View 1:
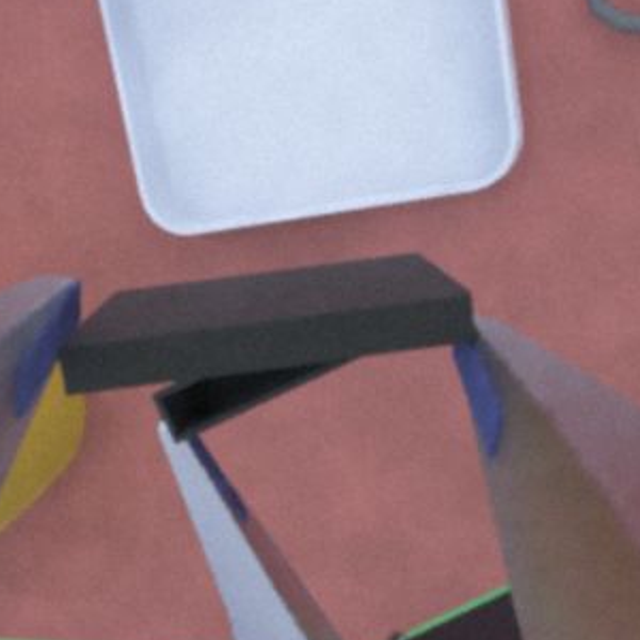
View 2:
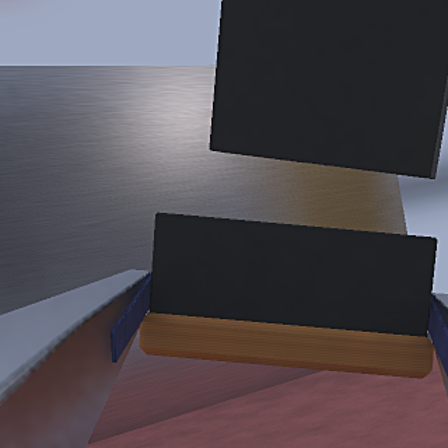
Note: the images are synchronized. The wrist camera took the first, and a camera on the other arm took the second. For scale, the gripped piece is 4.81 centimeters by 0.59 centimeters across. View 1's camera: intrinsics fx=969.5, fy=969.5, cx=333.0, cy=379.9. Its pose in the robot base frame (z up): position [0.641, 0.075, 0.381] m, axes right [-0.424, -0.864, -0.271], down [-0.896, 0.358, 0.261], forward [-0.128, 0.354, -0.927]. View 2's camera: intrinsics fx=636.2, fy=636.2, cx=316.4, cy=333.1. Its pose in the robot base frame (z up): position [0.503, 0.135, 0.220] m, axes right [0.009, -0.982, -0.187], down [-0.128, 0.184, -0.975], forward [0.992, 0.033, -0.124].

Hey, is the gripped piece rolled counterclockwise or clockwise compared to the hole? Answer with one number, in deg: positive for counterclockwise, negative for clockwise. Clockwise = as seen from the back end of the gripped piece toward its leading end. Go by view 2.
-19
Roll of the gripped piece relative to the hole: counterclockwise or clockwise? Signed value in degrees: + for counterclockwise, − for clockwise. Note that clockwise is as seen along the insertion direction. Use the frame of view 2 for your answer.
-19
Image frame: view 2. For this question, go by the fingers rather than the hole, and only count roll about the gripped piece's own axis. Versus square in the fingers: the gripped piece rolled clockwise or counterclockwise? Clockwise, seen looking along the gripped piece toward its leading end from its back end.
counterclockwise
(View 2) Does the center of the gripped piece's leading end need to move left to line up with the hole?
yes
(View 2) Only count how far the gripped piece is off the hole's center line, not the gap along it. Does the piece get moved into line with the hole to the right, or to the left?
left
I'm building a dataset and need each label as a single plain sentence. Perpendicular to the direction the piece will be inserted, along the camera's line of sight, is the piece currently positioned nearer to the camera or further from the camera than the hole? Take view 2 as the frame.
It is positioned further from the camera.
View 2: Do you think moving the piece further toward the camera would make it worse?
No
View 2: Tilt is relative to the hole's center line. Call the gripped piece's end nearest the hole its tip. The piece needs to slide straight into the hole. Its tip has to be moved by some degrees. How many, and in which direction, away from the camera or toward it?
9 degrees, toward the camera.
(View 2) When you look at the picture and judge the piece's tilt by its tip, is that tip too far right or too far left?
The tip is too far left.
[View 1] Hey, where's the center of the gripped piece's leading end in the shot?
(270,289)
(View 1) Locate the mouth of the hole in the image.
(294,357)
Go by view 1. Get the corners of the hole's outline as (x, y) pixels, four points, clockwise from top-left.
(159,398), (414,277), (432,315), (178,435)
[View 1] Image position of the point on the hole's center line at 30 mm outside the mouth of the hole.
(277,376)
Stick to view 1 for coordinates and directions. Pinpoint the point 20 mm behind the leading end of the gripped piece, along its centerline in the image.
(269,310)
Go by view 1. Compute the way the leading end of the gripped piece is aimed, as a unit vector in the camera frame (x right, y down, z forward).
[-0.06, -0.24, 0.97]
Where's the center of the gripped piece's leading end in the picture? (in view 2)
(318,164)
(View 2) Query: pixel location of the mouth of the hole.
(297,226)
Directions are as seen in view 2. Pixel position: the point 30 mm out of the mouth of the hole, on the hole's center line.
(311,64)
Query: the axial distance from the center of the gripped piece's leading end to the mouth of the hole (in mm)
14.1
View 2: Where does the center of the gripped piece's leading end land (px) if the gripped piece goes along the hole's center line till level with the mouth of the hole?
(312,232)
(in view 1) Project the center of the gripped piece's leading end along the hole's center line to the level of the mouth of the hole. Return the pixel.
(278,288)
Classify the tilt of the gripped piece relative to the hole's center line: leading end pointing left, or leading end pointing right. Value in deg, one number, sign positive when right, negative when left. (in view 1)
-6
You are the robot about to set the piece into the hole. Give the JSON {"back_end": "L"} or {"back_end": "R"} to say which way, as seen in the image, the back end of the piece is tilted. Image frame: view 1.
{"back_end": "R"}
